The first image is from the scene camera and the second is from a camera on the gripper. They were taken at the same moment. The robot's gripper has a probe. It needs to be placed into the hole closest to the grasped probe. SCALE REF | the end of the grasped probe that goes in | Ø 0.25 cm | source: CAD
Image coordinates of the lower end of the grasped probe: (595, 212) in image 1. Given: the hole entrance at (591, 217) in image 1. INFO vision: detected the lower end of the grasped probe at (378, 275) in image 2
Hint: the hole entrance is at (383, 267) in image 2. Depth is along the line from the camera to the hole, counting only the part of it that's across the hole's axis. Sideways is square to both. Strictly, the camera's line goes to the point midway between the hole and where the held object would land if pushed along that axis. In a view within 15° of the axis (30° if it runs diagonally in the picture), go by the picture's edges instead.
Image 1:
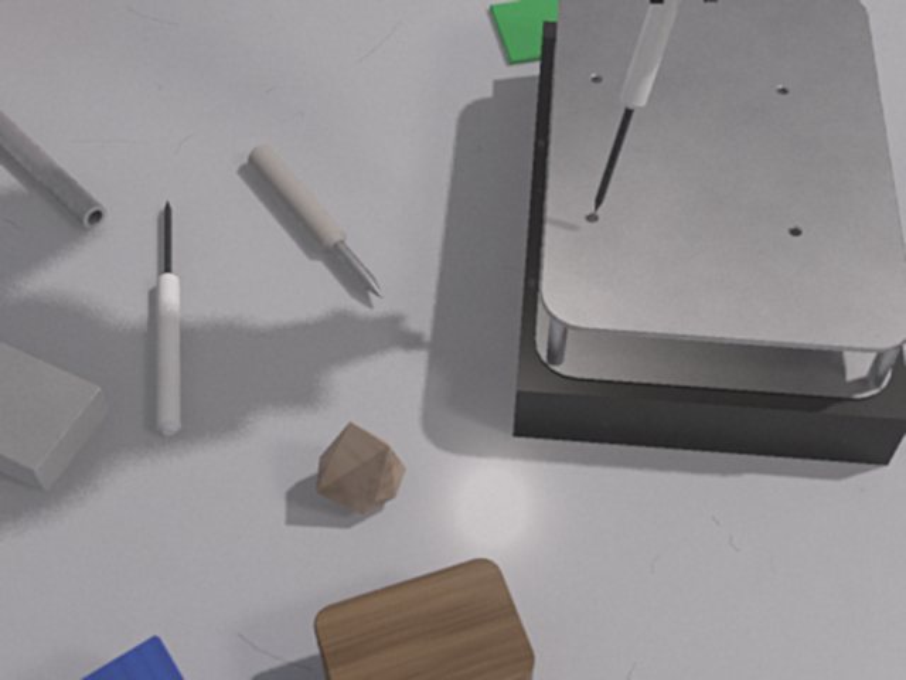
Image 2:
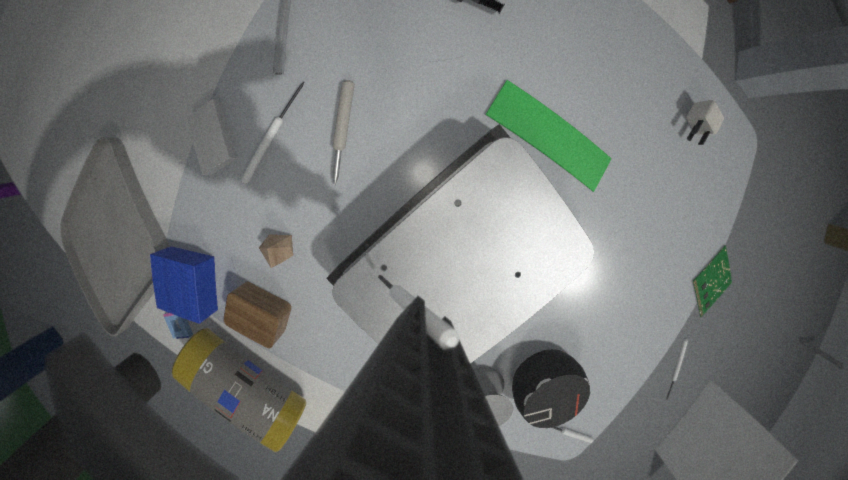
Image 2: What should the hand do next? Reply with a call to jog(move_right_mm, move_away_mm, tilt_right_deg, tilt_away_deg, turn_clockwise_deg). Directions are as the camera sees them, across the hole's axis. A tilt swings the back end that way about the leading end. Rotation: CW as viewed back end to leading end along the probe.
jog(0.9, -3.3, -18, 14, 0)
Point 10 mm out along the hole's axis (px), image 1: (594, 192)
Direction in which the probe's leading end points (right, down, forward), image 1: [-0.22, 0.79, 0.57]
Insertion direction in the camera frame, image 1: [0.00, 0.58, 0.81]
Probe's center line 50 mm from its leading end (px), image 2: (408, 303)
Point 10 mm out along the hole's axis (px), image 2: (381, 273)
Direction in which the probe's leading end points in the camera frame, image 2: [-0.38, -0.12, 0.92]
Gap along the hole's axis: 0.58 cm
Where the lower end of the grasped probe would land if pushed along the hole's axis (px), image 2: (380, 272)
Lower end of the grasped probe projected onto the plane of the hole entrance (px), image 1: (593, 226)
